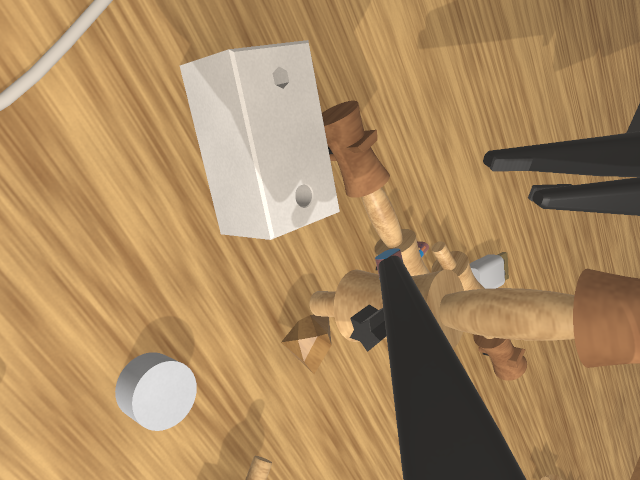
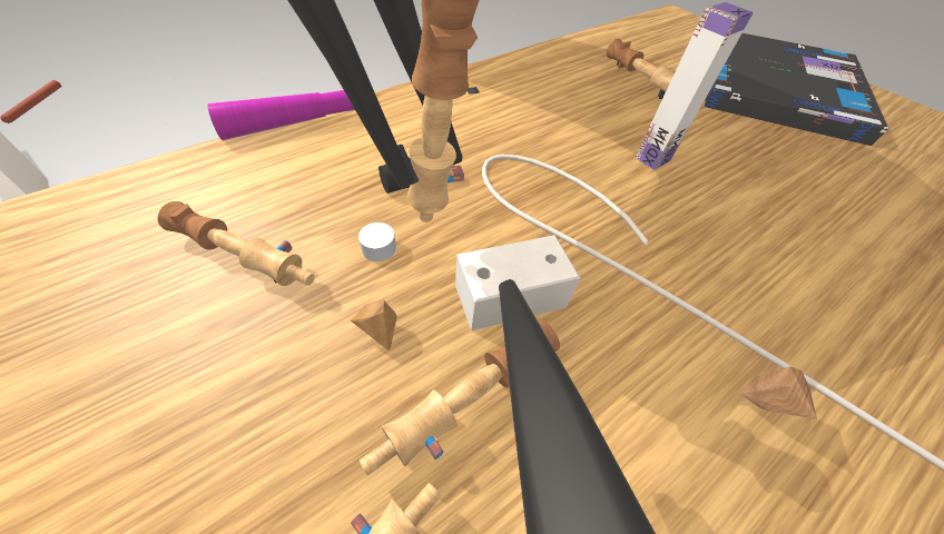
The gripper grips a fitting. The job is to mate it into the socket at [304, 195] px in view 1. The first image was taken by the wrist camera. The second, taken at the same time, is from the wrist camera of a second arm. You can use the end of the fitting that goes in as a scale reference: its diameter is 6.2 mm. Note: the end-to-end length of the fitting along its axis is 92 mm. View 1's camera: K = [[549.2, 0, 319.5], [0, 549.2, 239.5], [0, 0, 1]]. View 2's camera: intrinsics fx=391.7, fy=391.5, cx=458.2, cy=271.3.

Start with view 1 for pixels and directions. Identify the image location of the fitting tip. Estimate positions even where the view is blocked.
(317, 303)
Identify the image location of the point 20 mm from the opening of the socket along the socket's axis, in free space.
(354, 196)
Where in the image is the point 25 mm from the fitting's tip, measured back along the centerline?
(402, 307)
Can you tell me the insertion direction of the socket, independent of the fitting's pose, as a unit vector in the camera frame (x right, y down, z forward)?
[-0.68, -0.07, 0.73]
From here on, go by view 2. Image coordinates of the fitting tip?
(425, 216)
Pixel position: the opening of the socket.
(484, 273)
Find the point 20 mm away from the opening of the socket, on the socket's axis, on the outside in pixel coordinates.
(488, 244)
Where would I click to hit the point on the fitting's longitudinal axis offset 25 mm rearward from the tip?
(430, 175)
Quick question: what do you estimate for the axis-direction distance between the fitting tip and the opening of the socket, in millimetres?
21.4
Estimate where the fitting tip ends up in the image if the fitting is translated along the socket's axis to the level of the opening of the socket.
(427, 249)
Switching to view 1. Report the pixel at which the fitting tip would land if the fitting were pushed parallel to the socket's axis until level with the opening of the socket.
(265, 291)
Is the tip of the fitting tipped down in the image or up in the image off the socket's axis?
down
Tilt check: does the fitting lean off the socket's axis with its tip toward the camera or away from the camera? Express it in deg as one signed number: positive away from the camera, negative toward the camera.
-5.1
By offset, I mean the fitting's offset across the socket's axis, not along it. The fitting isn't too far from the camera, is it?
No, it isn't.
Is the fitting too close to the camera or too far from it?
Too close
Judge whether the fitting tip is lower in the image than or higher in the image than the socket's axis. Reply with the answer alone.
lower
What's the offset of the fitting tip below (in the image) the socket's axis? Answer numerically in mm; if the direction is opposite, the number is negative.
28.4
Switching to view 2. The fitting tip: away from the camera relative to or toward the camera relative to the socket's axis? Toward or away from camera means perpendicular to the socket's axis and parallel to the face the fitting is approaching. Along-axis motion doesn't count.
away
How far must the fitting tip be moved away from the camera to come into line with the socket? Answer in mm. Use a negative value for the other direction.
-12.8
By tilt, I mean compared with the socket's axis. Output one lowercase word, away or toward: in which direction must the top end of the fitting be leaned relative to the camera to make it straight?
away
